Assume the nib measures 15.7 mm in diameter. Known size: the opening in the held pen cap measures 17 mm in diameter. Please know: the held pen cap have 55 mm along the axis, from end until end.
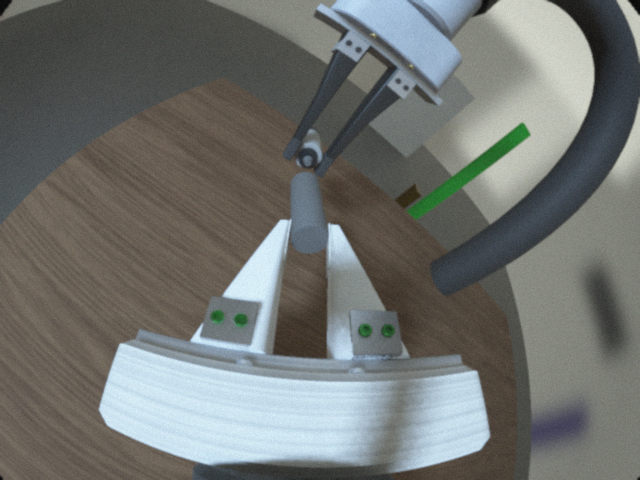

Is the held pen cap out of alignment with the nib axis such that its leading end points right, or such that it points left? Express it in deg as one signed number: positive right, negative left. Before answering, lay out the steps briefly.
Leading end at (304, 184)
50 mm back along its center line: (309, 234)
If it were straight, that would be at (303, 233)
The difference has a component of 6.3 px right
At about 1.92 px/mm, that's 6.3 / 1.92 = 3.3 mm
Its back end leans asin(3.3 / 50) = 4° that way, so its leading end points left
=> -4
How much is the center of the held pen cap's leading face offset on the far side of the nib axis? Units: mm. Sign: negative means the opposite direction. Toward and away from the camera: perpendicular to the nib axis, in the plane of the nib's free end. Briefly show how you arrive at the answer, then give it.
Leading end at (304, 184), nib at (307, 163)
Gap along the axis ≈ 22.5 mm
Pushed straight on, it lands at (305, 169)
Its miss has a component of 6.0 px to the far side
Scale that way ≈ 1.18 px/mm
Offset = 6.0 / 1.18 = 5.1 mm
=> 5.1
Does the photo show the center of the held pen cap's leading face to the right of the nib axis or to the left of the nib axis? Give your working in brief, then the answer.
Leading end at (304, 184), nib at (307, 163)
Gap along the axis ≈ 22.5 mm
Pushed straight on, it lands at (305, 169)
Its miss has a component of 2.0 px left
Scale that way ≈ 1.34 px/mm
Offset = 2.0 / 1.34 = 1.5 mm
=> Left
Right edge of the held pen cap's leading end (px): (319, 184)
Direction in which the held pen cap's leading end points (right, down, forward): [-0.10, -0.71, 0.69]
